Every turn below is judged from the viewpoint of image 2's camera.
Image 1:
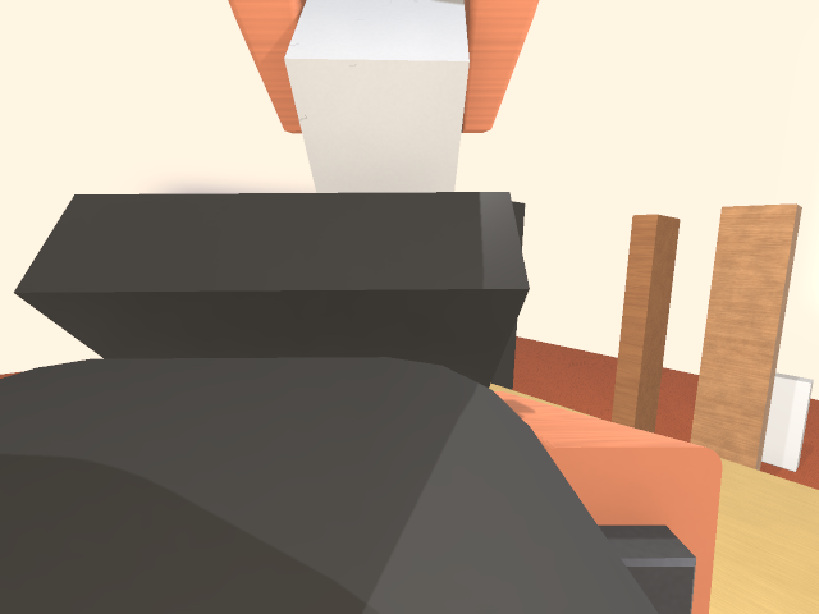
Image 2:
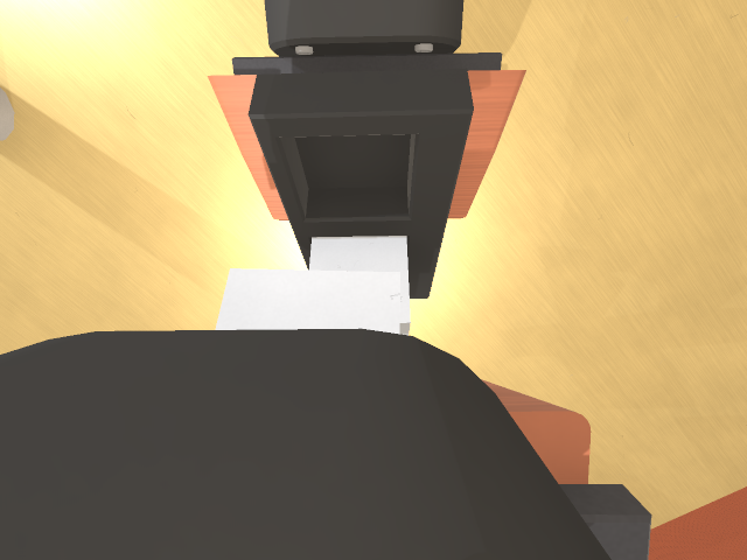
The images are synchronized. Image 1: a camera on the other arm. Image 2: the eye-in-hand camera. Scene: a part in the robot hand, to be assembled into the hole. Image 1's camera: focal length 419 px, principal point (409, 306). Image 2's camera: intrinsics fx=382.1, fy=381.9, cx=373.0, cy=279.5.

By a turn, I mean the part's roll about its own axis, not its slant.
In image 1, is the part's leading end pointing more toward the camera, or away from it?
toward
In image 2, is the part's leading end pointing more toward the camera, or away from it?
away
